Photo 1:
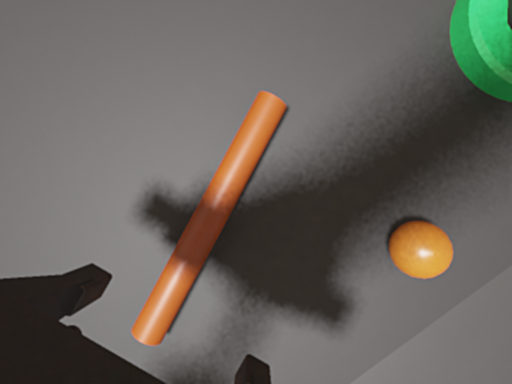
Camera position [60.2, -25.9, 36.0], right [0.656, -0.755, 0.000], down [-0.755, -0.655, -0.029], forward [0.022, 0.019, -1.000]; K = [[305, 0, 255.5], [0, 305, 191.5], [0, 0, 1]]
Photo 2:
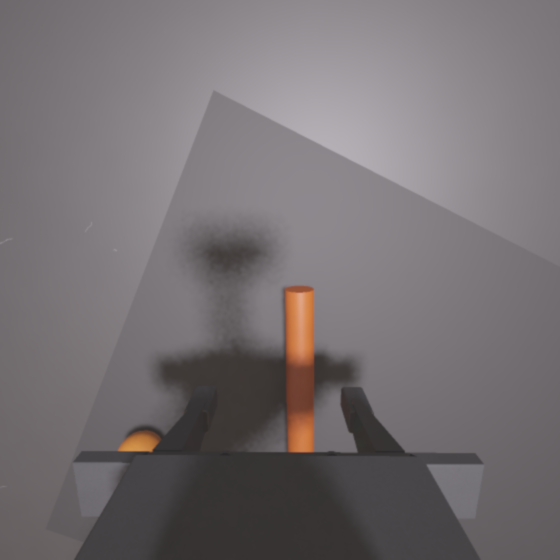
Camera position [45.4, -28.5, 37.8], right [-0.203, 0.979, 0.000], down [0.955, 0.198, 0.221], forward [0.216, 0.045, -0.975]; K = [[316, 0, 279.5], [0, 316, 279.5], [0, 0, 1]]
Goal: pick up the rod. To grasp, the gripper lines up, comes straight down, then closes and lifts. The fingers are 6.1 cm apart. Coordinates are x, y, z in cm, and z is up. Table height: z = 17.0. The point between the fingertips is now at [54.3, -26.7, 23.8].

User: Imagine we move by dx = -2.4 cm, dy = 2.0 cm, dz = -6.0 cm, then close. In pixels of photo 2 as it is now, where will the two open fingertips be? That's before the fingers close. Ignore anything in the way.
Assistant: [270, 318] and [361, 318]

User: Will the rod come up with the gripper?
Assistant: Yes.
